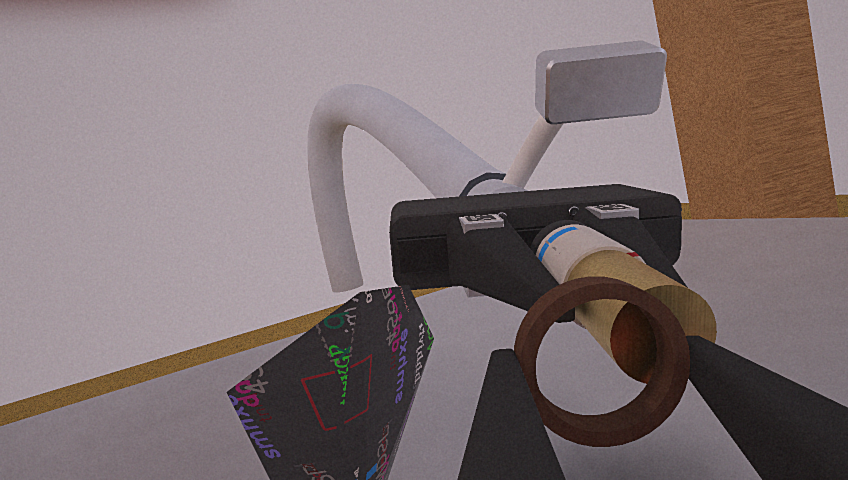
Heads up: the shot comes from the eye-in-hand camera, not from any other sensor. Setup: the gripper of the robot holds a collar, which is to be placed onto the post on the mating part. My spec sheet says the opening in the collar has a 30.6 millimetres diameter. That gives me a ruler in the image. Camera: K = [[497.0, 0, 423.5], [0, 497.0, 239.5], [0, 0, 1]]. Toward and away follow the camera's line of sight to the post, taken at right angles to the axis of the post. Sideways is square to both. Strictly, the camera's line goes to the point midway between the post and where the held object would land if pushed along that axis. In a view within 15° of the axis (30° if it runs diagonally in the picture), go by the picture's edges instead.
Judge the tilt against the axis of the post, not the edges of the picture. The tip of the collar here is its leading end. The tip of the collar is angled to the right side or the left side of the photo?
It is angled to the left side.
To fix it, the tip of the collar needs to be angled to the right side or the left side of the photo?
It needs to be angled to the right side.
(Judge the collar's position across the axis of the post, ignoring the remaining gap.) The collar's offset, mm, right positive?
-14.9 mm
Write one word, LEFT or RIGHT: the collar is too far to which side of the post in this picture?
LEFT
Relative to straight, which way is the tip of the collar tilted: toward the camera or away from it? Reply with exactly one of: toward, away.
away
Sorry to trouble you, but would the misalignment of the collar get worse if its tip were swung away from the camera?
Yes
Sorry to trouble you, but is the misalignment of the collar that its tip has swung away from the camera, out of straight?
Yes
